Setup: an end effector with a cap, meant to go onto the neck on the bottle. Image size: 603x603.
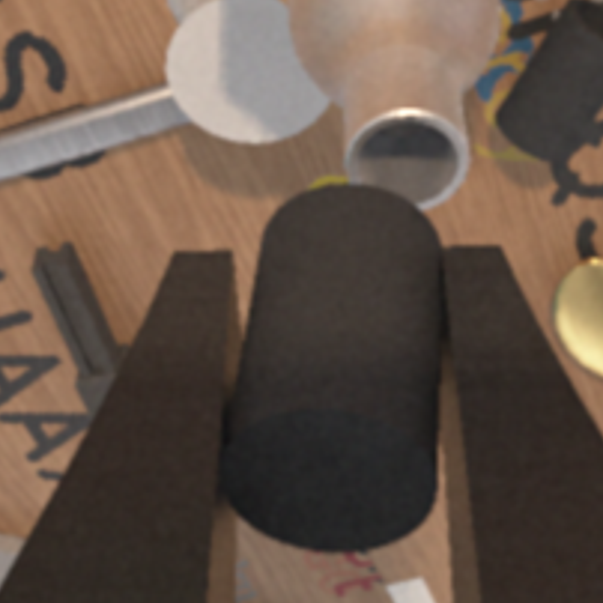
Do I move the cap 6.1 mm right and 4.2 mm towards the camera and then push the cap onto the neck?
No. Swing the cap's back end 5.0° right, pivoting on its leading end. Then make that move, and slide it straight on.

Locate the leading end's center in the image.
(351, 254)

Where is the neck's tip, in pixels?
(407, 164)

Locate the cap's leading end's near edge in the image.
(345, 180)

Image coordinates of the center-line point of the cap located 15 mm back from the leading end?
(340, 360)

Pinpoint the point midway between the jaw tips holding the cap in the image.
(337, 293)

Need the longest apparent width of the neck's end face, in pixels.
125

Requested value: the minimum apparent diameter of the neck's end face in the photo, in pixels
101

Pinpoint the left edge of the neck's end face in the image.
(345, 168)

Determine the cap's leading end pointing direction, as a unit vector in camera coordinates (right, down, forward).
[0.08, -0.64, 0.76]

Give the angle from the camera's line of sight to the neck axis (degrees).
35.0

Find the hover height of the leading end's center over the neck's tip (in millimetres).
8.8

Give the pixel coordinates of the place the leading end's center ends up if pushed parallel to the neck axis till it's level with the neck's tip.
(350, 201)

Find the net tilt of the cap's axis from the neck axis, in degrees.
5.2
